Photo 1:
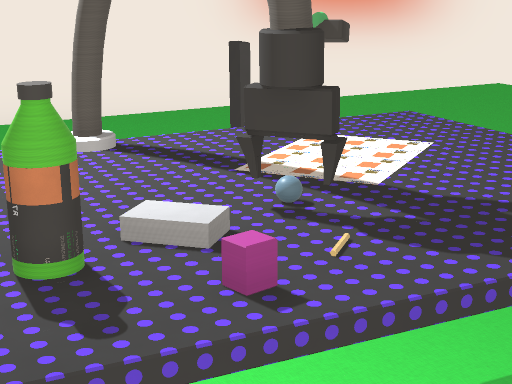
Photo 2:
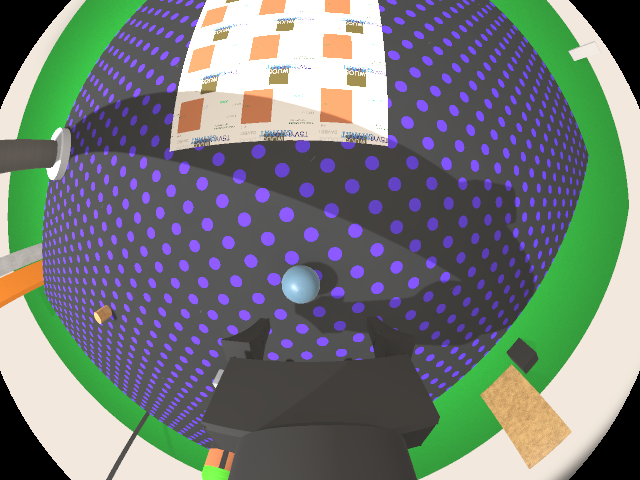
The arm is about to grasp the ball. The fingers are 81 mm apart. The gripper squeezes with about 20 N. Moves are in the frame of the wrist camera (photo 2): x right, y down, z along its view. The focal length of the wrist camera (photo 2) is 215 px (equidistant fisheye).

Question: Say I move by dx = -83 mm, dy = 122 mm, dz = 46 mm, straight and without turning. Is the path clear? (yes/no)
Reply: no

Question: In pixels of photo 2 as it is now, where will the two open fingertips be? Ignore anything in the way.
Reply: (223, 387) and (284, 394)

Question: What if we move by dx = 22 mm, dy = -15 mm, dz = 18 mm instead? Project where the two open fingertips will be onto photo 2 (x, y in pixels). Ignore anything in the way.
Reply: (298, 301) and (386, 298)

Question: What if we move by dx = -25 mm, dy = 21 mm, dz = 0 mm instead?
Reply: (243, 342) and (336, 344)

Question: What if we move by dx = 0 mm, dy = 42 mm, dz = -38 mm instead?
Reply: (263, 389) and (372, 388)
